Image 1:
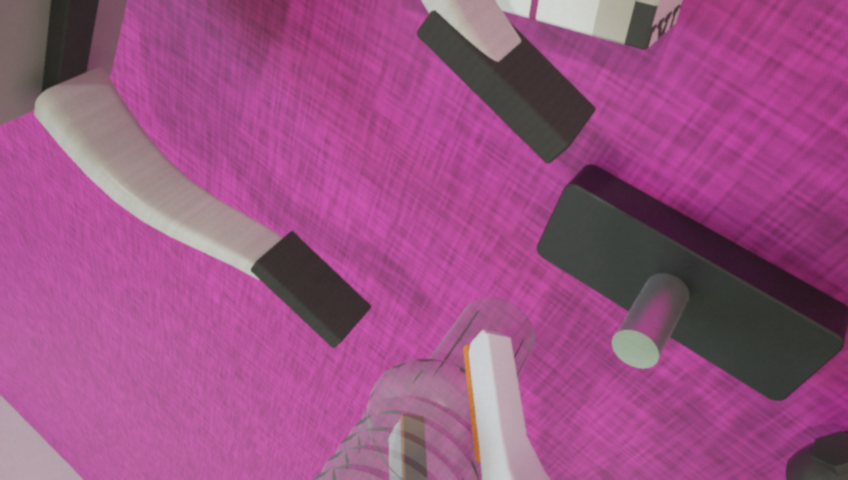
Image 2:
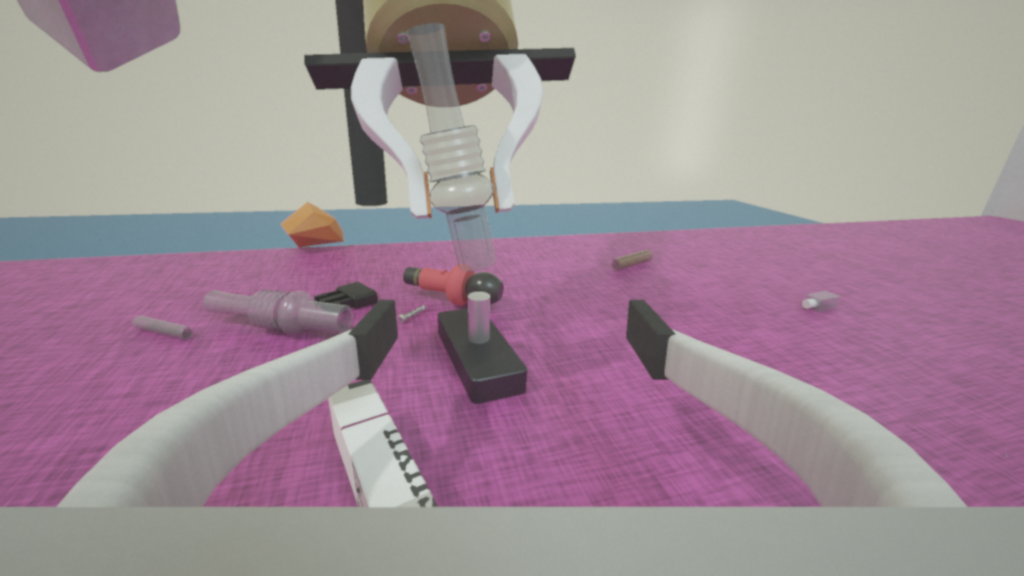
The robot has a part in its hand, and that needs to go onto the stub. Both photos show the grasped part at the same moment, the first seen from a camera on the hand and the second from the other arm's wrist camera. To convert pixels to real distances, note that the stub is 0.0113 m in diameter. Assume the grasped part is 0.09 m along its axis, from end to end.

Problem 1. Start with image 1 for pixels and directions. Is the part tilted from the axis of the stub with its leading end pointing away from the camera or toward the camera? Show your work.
If it were straight, the part would be seen about 50° from end-on
It's seen about 39° from end-on
Its rear end leans 50 - 39 = 11° toward the camera, so its leading end points away from the camera
Answer: Away
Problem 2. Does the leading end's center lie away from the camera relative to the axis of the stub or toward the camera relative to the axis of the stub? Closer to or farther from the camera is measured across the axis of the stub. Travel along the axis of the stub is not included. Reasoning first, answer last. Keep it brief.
Image 1: leading end at (497, 330), stub at (634, 349)
Image 2: leading end at (477, 265), stub at (479, 296)
Let g be the gap along the axis, d the offset away from image 1's camera, and s the offset to the right in image 1
s ≈ -26.9 mm
In image 1 it looks 10.7 mm out along the axis: 0.7 g + 0.71 d + 0.09 s = 10.7
In image 2 it looks -0.6 mm across the axis (right is positive): 0.96 d - 0.28 s = -0.6
Solving: g = 27.3 mm, d = -8.5 mm
Answer: Toward
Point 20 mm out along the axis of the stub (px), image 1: (603, 405)
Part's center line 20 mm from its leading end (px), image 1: (462, 388)
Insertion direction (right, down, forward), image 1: [0.56, -0.49, 0.67]
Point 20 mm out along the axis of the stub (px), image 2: (479, 259)
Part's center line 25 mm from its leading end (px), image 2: (465, 208)
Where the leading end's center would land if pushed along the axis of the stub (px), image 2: (477, 320)
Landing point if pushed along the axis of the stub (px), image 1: (552, 263)
